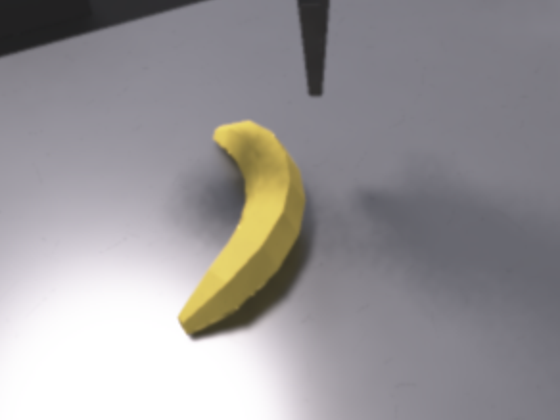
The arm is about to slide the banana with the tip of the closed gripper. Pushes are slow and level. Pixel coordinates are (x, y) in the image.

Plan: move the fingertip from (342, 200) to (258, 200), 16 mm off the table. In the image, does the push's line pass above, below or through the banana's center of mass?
Through it

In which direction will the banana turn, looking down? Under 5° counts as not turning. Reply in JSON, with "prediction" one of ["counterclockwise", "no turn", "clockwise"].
{"prediction": "no turn"}
